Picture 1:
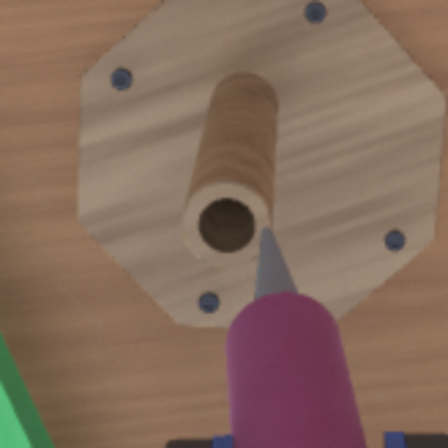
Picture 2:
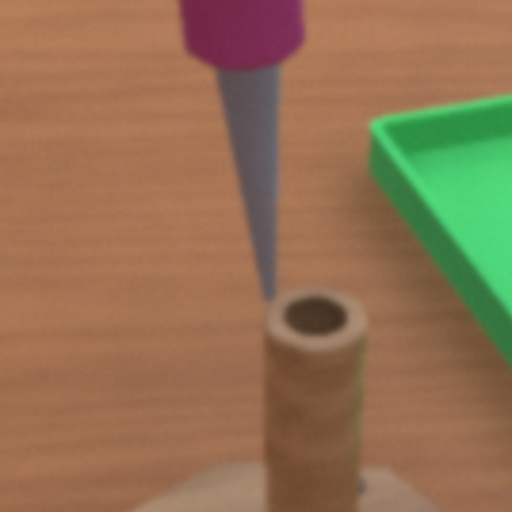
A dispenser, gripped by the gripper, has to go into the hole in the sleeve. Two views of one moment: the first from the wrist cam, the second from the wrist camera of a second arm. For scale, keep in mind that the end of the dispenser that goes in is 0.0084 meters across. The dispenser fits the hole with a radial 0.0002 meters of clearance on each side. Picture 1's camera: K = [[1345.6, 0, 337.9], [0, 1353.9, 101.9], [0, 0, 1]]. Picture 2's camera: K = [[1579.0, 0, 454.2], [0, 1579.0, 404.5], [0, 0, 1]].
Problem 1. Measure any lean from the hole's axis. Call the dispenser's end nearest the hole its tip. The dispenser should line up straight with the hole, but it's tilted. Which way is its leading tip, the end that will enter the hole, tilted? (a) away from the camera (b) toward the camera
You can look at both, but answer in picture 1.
b

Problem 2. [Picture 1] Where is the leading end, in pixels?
(266, 232)

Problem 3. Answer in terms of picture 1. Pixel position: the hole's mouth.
(227, 225)

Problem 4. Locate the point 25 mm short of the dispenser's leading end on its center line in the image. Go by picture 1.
(277, 303)

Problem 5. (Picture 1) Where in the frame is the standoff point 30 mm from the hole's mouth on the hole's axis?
(215, 302)

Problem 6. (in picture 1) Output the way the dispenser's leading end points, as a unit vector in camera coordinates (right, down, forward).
[-0.11, -0.29, 0.95]

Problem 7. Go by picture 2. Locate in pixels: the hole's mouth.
(315, 316)

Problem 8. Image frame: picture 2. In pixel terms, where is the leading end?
(269, 297)

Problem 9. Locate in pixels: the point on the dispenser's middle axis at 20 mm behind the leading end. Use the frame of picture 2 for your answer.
(257, 166)

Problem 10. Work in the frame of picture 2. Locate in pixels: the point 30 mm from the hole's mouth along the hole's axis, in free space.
(319, 122)

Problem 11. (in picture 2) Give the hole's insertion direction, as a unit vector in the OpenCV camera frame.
[-0.07, 0.76, 0.65]

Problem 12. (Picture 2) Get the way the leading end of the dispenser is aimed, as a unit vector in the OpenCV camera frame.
[0.01, 0.78, 0.63]

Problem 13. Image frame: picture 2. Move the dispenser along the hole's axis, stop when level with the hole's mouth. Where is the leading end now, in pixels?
(269, 315)

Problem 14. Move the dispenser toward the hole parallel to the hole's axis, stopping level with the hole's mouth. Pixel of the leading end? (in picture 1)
(267, 225)
